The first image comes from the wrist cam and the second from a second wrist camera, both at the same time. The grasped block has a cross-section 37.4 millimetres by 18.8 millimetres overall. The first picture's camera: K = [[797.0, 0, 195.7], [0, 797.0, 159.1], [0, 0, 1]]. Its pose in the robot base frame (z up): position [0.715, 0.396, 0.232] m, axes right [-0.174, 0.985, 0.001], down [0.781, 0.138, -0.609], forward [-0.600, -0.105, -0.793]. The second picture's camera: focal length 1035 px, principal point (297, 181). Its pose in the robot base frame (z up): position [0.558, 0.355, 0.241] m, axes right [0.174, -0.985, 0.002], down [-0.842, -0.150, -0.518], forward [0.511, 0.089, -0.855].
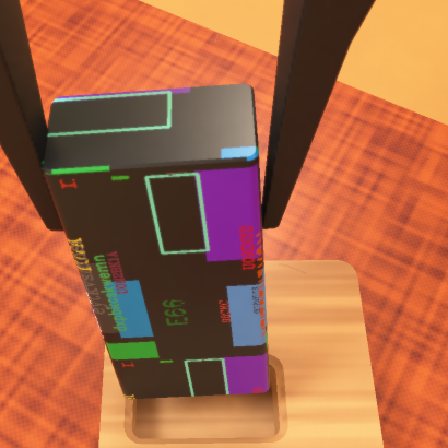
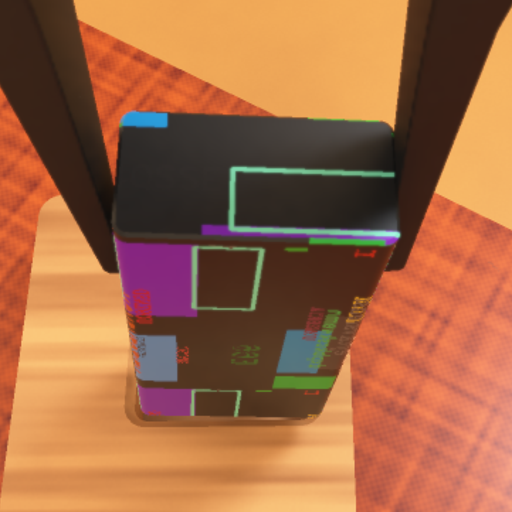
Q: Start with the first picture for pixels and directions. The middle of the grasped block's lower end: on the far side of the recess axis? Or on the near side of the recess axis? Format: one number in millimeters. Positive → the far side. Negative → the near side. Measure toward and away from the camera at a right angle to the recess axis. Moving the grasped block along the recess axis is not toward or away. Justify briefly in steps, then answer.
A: The first picture: tip at (195, 362), recess at (205, 397)
The second picture: tip at (232, 372), recess at (224, 372)
Let g be the gap along the axis, d the offset away from the first picture's camera, and s the offset to the right in the first picture
s ≈ -2.7 mm
In the first picture it looks 8.5 mm out along the axis: 0.36 g + 0.93 d + 0.02 s = 8.5
In the second picture it looks -0.3 mm out along the axis: 0.36 g - 0.91 d + 0.19 s = -0.3
Solving: g = 12.1 mm, d = 4.5 mm
Answer: 4.5

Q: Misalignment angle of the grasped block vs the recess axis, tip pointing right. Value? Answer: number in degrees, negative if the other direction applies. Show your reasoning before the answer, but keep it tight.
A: Tip at (195, 362)
50 mm back along its center line: (174, 252)
If it were straight, that would be at (195, 265)
The difference has a component of 21.7 px left
At about 4.73 px/mm, that's 21.7 / 4.73 = 4.6 mm
Its top leans asin(4.6 / 50) = 5° that way, so its tip points right
Answer: 5

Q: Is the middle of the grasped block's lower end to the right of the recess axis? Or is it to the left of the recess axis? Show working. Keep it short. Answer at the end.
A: Tip at (195, 362), recess at (205, 397)
Gap along the axis ≈ 12.1 mm
Pushed straight in, it lands at (195, 380)
Its miss has a component of 10.0 px left
Scale that way ≈ 3.7 px/mm
Offset = 10.0 / 3.7 = 2.7 mm
Answer: Left

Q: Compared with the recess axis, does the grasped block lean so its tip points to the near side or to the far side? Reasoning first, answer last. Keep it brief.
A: Tip at (195, 362)
50 mm back along its center line: (174, 252)
If it were straight, that would be at (195, 265)
The difference has a component of 13.6 px to the far side
At about 4.12 px/mm, that's 13.6 / 4.12 = 3.3 mm
Its top leans asin(3.3 / 50) = 4° that way, so its tip points to the near side
Answer: Near side
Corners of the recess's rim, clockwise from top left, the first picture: (134, 361), (275, 360), (281, 434), (131, 436)
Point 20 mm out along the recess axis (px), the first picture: (206, 367)
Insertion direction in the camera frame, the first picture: [0.00, 0.61, 0.79]
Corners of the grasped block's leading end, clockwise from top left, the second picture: (147, 329), (318, 333), (320, 416), (142, 413)
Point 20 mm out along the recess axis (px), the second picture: (218, 337)
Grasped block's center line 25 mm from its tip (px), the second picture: (238, 333)
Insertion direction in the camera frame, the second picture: [0.00, 0.52, 0.86]
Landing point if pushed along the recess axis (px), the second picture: (235, 392)

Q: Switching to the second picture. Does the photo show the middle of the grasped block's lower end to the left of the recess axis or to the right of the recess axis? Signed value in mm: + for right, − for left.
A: 1.8

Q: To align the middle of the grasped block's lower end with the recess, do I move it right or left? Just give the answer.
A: Left
